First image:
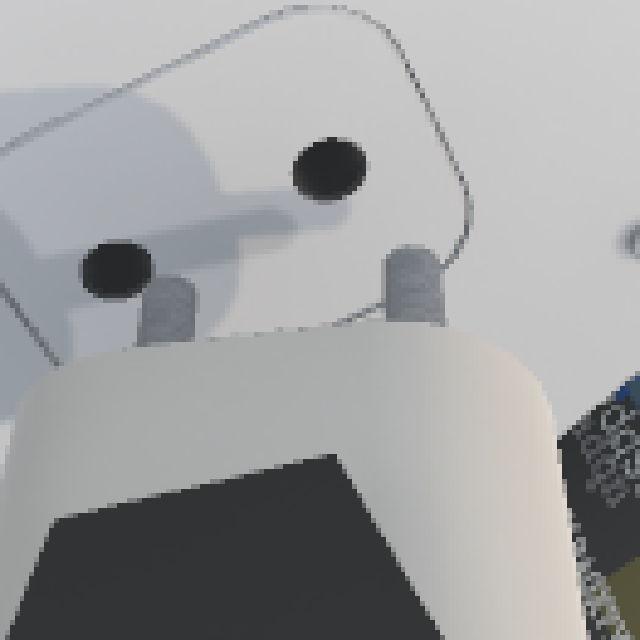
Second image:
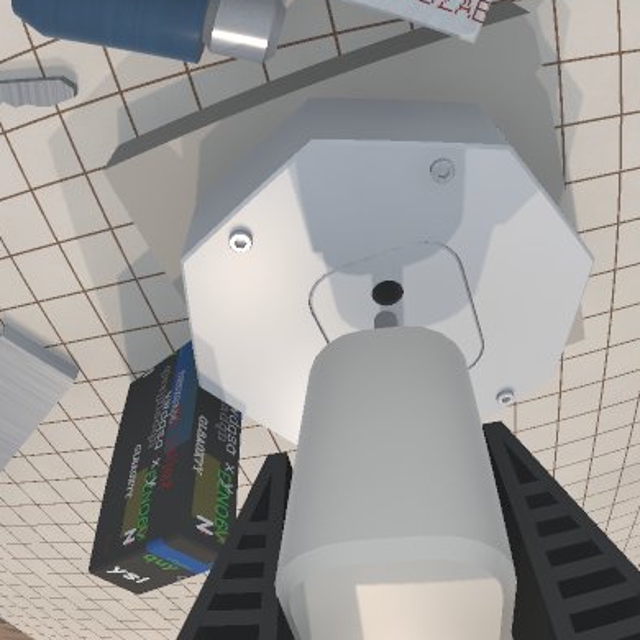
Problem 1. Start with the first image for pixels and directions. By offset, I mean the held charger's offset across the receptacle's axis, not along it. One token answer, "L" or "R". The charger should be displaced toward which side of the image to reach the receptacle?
L

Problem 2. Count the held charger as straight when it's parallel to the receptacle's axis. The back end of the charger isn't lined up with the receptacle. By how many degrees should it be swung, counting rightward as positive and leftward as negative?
+13°

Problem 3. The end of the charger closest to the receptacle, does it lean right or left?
It leans right.

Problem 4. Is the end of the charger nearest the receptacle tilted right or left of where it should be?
right

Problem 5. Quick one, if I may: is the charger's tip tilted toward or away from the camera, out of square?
Toward

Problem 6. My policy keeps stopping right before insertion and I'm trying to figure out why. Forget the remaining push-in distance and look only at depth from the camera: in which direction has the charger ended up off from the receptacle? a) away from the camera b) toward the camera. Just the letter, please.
a

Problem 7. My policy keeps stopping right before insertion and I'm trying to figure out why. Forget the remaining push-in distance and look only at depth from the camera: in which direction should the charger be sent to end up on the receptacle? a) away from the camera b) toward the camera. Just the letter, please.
b

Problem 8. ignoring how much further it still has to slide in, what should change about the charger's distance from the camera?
make it closer

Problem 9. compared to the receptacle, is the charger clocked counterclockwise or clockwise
clockwise

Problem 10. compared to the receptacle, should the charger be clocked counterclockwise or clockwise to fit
counterclockwise

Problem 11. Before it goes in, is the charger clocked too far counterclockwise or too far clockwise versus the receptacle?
clockwise
